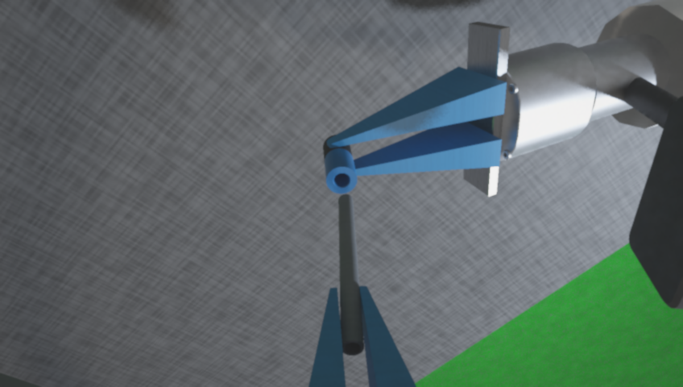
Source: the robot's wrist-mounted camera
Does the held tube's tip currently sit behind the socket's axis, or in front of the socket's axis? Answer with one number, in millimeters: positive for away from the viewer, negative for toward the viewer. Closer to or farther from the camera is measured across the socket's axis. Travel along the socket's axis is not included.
+5
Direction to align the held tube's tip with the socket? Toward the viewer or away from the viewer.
toward
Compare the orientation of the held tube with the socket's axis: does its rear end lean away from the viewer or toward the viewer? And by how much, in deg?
toward, 3°
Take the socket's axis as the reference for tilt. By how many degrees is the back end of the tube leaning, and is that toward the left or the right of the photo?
3°, toward the left.
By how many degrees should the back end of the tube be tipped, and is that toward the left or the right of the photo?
3°, toward the right.
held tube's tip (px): (345, 200)
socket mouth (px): (341, 180)
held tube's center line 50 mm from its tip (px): (349, 284)
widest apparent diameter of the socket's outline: 16 px
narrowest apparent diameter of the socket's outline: 14 px
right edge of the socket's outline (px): (349, 179)
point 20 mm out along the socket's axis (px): (346, 207)
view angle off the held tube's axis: 31°
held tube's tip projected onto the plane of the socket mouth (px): (344, 190)
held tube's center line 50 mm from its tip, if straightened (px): (360, 289)
